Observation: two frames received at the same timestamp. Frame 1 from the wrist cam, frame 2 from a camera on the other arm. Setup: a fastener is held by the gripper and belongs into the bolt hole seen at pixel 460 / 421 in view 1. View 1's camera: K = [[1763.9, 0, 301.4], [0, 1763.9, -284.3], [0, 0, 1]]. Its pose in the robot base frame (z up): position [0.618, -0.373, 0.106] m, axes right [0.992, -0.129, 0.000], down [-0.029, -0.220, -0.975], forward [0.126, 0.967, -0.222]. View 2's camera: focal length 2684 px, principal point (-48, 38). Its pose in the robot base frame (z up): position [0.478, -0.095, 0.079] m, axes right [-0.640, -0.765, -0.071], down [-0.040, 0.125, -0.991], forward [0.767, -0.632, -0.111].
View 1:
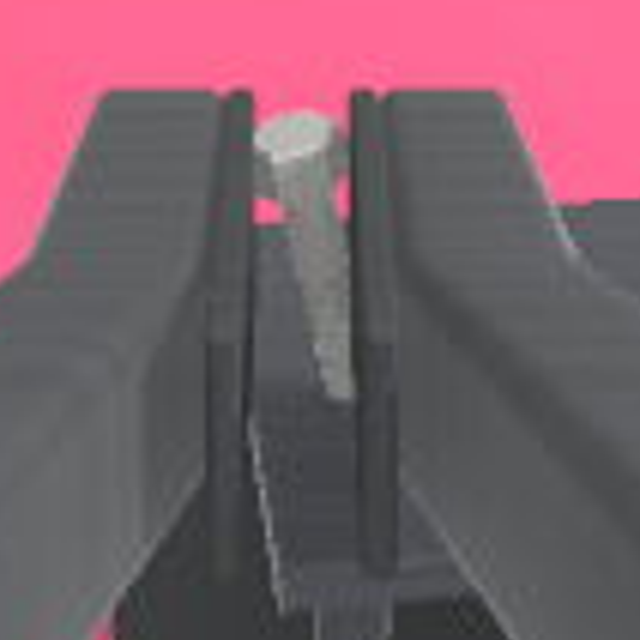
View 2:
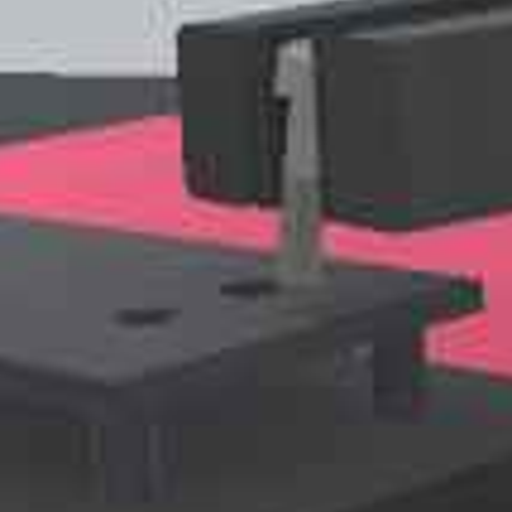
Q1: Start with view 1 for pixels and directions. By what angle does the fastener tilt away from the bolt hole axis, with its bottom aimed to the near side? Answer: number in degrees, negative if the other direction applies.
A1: -2

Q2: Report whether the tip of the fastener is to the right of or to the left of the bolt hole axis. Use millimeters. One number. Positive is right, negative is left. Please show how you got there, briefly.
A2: Bottom at (352, 384), bolt hole at (460, 421)
Gap along the axis ≈ 2.1 mm
Pushed straight in, it lands at (352, 410)
Its miss has a component of 108.0 px left
Scale that way ≈ 13.92 px/mm
Offset = 108.0 / 13.92 = 7.8 mm
So: -7.8

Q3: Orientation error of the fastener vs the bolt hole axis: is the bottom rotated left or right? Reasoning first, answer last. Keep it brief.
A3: Bottom at (352, 384)
20 mm back along its center line: (291, 137)
If it were straight, that would be at (354, 128)
The difference has a component of 62.5 px left
At about 14.36 px/mm, that's 62.5 / 14.36 = 4.4 mm
Its rear end leans asin(4.4 / 20) = 13° that way, so its bottom points right
So: Right

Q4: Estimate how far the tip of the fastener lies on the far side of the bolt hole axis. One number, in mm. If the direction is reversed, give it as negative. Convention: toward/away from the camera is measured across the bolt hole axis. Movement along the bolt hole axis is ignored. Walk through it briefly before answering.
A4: View 1: bottom at (352, 384), bolt hole at (460, 421)
View 2: bottom at (295, 278), bolt hole at (252, 288)
Let g be the gap along the axis, d the offset away from view 1's camera, and s the offset to the right in view 1
s ≈ -7.8 mm
In view 1 it looks 2.0 mm out along the axis: 0.82 g + 0.57 d + 0.02 s = 2.0
In view 2 it looks 3.7 mm across the axis (right is positive): -0.83 d - 0.56 s = 3.7
Solving: g = 2.1 mm, d = 0.8 mm
So: 0.8
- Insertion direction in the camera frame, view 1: [0.00, 0.98, 0.22]
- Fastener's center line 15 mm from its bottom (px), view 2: (313, 111)
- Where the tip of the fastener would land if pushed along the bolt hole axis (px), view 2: (297, 302)

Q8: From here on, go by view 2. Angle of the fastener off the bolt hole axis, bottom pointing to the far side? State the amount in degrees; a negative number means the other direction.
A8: 9

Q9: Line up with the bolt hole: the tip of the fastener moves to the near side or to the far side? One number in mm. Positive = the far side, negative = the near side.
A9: 6.8
